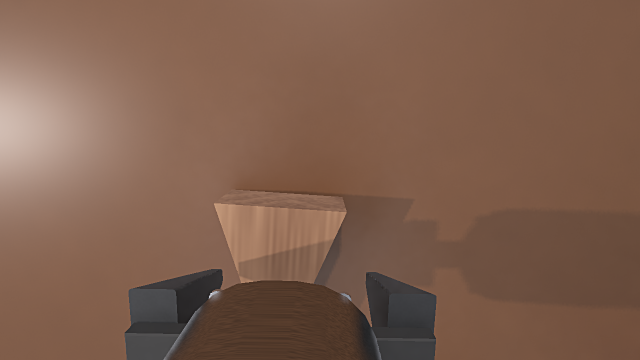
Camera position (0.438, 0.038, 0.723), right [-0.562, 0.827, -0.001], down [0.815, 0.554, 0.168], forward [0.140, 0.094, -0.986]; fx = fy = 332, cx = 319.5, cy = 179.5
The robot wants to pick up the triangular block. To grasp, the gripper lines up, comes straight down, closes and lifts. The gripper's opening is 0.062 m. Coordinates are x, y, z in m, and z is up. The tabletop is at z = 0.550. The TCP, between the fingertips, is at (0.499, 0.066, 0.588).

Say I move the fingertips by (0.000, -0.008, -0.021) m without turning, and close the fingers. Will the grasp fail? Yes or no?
No

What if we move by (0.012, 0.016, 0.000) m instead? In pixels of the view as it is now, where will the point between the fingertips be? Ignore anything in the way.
(308, 317)

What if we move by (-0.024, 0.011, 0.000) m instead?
(347, 248)

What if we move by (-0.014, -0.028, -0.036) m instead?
(269, 198)

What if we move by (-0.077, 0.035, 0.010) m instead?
(481, 180)

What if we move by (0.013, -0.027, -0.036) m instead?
(243, 238)
